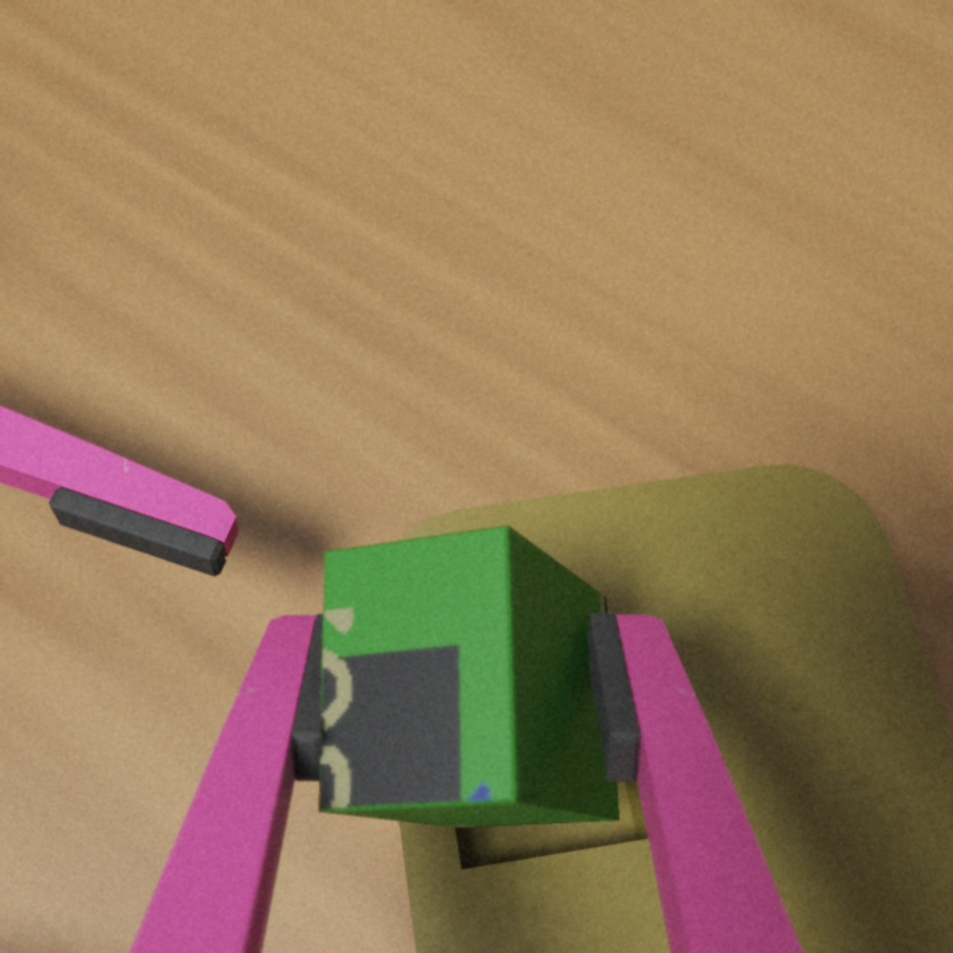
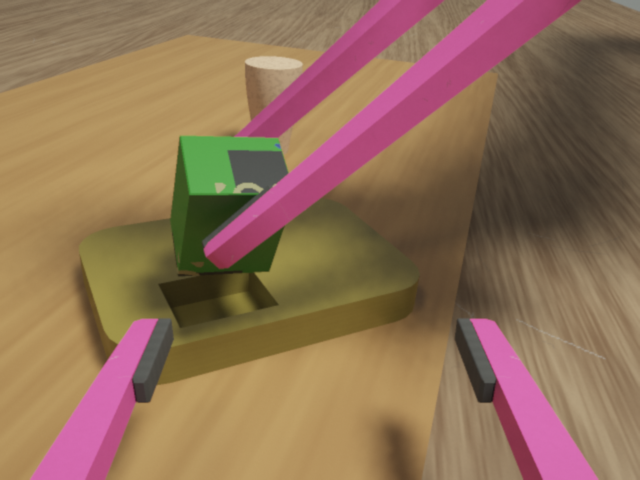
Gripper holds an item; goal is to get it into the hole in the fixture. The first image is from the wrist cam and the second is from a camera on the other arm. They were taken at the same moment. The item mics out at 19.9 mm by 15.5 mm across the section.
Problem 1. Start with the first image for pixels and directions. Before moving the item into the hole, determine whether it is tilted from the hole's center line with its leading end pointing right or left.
Right
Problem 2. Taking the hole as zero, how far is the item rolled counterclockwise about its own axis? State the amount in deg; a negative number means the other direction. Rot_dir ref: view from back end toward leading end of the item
-9
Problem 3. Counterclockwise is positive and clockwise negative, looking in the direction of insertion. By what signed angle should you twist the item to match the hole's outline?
+9°
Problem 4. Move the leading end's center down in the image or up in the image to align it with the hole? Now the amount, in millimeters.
0.5 mm up
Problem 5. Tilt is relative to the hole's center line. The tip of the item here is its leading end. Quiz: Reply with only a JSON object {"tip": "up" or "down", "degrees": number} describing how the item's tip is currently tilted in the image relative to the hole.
{"tip": "up", "degrees": 5}
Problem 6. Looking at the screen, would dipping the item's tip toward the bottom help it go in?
Yes
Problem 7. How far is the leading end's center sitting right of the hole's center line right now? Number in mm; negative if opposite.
-0.9
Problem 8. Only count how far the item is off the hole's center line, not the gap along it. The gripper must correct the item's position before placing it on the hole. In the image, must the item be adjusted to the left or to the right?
To the right
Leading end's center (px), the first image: (532, 712)
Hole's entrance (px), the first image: (534, 737)
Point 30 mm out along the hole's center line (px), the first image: (554, 657)
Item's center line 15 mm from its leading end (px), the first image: (468, 688)
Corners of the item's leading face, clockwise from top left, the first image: (453, 615), (607, 597), (620, 820), (456, 827)
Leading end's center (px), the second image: (219, 246)
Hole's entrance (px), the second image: (217, 294)
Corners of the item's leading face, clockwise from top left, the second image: (170, 220), (256, 219), (269, 272), (177, 277)
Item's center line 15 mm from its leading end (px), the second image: (229, 200)
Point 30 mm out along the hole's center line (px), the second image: (214, 175)
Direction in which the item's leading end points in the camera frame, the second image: [-0.25, 0.61, 0.75]
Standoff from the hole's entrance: 13.3 mm
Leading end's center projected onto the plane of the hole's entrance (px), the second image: (220, 296)
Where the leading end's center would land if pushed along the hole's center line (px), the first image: (525, 742)
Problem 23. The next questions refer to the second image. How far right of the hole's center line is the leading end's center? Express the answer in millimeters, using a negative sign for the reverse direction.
0.6
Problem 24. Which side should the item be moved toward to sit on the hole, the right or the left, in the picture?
left
